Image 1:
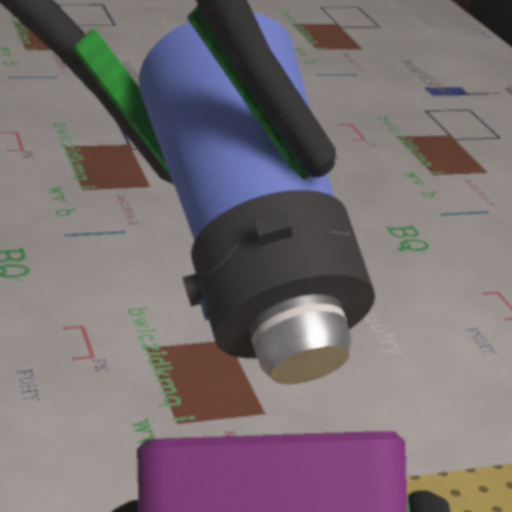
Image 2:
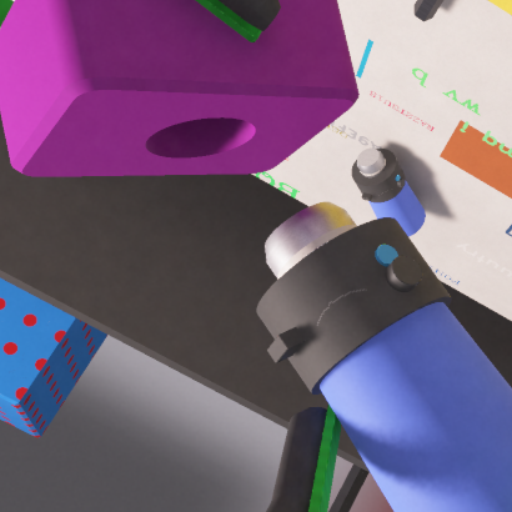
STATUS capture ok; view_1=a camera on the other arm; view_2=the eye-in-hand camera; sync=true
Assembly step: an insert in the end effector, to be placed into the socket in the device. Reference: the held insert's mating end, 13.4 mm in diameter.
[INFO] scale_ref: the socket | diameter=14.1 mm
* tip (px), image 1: (310,365)
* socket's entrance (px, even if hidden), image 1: (277,442)
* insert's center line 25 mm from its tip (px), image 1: (262,214)
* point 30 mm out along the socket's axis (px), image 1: (269,206)
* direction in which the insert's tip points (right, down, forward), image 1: [0.28, 0.91, -0.30]
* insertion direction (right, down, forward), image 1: [0.03, 1.00, -0.03]
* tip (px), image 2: (299,226)
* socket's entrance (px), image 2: (201,138)
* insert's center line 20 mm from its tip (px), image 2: (379,341)
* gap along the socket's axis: 11.2 mm
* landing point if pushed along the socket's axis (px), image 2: (282,150)
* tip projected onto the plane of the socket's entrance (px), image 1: (312,446)

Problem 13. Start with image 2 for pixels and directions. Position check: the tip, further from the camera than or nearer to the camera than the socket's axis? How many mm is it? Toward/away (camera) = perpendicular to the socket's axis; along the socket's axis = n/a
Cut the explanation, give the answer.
10.6 mm further

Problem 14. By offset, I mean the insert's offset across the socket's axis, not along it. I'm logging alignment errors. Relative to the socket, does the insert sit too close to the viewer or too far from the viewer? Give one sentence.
It sits too far from the viewer.

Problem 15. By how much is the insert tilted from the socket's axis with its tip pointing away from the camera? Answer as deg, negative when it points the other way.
5

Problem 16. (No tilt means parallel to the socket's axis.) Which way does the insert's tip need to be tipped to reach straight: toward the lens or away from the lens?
Toward the lens, by 5°.

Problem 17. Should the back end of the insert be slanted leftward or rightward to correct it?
It should be slanted leftward.

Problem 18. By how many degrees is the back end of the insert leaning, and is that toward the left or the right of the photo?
21°, toward the right.
